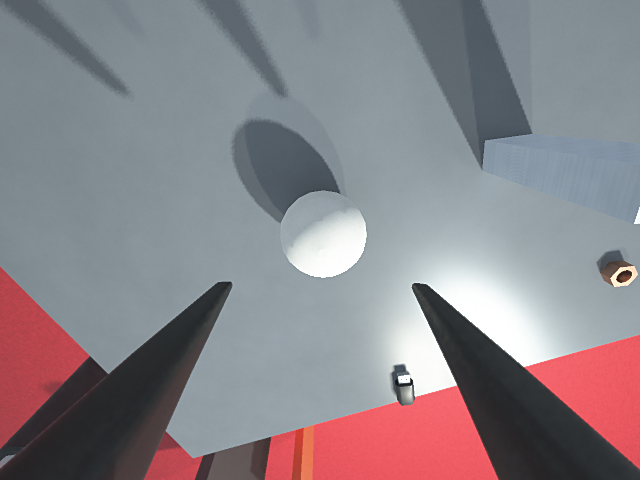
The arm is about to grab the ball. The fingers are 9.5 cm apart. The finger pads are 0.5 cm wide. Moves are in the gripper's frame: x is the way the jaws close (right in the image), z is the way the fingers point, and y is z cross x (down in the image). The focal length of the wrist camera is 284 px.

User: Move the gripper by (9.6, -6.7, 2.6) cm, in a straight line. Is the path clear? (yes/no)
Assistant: no
